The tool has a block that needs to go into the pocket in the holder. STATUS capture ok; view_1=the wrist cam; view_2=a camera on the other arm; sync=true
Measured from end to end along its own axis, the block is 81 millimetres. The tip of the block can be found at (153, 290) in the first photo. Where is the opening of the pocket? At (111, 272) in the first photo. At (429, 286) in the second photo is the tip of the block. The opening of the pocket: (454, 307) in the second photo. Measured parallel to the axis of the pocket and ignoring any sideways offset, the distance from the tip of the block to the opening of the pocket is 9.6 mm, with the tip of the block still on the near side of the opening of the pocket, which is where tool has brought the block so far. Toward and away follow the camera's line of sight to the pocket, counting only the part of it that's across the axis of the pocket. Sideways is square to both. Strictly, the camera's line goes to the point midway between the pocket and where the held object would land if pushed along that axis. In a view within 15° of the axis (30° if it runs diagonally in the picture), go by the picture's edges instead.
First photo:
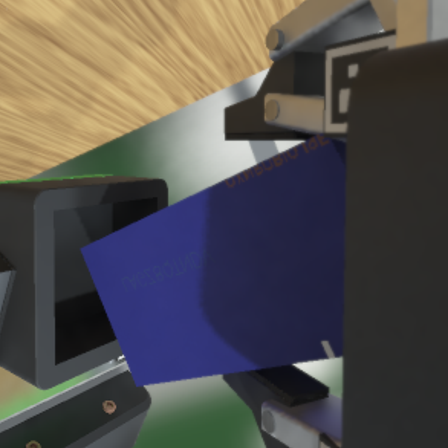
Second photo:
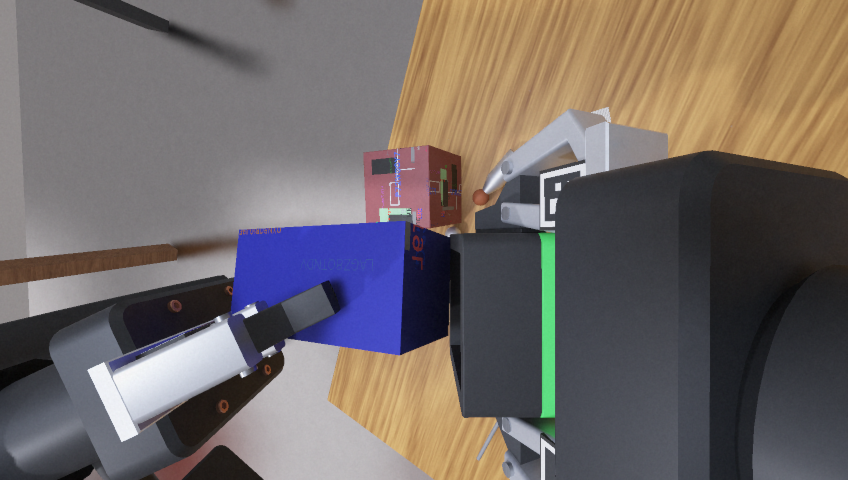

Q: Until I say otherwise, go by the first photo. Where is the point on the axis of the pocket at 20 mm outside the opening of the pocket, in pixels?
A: (158, 285)

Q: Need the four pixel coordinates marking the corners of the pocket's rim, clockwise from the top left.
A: (53, 210), (157, 197), (157, 322), (55, 365)

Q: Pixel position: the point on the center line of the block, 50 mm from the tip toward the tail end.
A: (284, 246)

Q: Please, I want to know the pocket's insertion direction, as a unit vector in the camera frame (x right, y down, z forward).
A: [-0.74, -0.03, 0.67]

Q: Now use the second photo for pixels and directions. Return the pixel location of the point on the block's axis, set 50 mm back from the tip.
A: (325, 281)

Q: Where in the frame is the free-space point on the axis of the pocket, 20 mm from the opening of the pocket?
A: (403, 307)

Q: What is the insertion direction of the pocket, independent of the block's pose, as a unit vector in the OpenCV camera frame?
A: [1.00, -0.01, -0.01]

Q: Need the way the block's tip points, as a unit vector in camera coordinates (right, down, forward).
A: [0.91, -0.02, -0.42]

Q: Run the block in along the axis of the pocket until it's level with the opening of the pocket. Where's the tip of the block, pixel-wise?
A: (455, 285)

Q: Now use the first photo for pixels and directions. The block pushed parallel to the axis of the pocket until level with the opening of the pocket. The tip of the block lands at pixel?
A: (131, 284)

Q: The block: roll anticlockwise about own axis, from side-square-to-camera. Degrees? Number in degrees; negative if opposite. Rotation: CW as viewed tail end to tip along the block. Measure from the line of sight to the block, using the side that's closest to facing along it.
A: 8

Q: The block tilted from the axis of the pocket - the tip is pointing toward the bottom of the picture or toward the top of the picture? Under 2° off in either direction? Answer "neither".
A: Down

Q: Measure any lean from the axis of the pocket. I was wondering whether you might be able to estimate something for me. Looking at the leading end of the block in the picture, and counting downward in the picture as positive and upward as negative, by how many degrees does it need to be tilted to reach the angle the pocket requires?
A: -22°

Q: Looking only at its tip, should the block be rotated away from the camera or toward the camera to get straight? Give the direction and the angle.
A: Toward the camera, 11°

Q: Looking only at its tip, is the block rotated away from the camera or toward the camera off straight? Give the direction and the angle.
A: Away from the camera, 11°

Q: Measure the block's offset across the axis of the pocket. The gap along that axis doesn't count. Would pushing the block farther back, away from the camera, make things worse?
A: Yes

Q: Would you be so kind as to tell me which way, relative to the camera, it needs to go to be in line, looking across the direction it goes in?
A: Toward the camera

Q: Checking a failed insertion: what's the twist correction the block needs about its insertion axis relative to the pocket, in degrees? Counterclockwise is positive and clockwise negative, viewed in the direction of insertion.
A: -8°

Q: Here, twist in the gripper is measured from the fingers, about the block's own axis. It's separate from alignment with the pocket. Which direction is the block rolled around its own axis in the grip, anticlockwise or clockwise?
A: Anticlockwise

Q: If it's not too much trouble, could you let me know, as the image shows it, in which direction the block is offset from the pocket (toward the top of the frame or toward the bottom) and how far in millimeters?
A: Toward the bottom of the frame, 1.8 mm

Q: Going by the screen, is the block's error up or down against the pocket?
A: The error is down on the screen.
